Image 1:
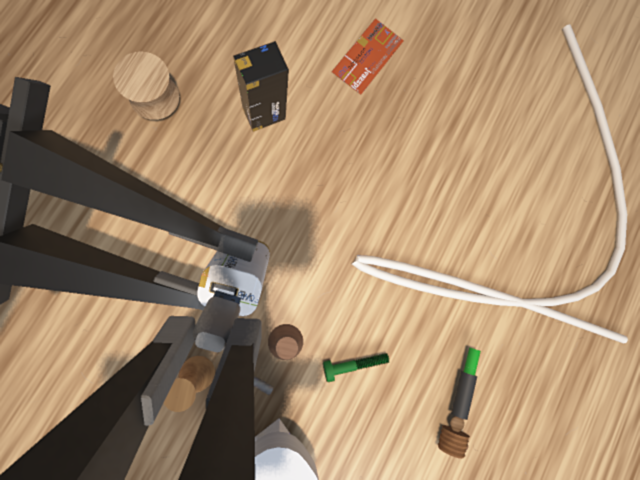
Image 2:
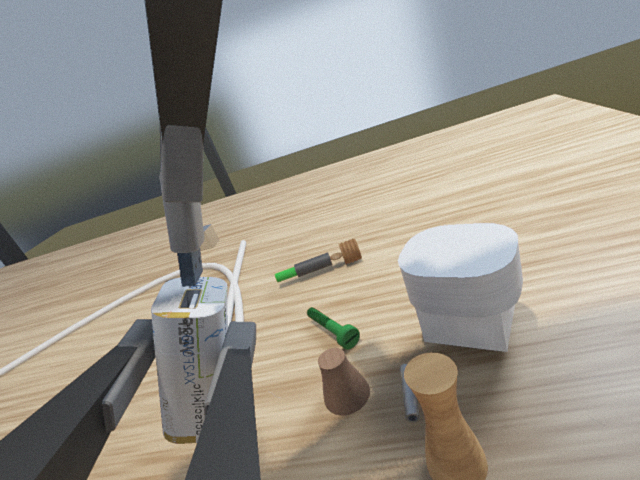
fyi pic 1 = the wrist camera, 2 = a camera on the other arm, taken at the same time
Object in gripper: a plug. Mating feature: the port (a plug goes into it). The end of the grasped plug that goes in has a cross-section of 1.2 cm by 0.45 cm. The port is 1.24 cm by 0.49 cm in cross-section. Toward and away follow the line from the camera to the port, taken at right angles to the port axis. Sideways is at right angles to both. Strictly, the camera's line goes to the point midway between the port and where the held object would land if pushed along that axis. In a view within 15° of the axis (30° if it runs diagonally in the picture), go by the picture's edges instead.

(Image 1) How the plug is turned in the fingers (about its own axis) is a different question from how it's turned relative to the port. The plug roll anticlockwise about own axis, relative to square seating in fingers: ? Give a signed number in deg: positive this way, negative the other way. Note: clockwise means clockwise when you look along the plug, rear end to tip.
-17
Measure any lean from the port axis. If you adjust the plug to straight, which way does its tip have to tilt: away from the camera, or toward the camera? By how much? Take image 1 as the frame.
Toward the camera, 5 degrees
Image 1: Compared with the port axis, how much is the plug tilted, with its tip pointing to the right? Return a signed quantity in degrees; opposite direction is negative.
-1
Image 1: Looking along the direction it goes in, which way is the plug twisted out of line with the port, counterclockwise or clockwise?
It's twisted 4° clockwise out of line.
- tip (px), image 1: [227, 298]
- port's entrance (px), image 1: [223, 290]
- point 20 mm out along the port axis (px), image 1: [214, 310]
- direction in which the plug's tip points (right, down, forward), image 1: [-0.09, -0.23, 0.97]
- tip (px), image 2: [192, 279]
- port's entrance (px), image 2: [190, 298]
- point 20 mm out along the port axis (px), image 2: [187, 242]
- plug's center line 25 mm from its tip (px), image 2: [183, 207]
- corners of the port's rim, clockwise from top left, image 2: [186, 289], [201, 289], [195, 307], [179, 308]
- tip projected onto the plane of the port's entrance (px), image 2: [193, 294]
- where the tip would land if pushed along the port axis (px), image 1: [229, 292]
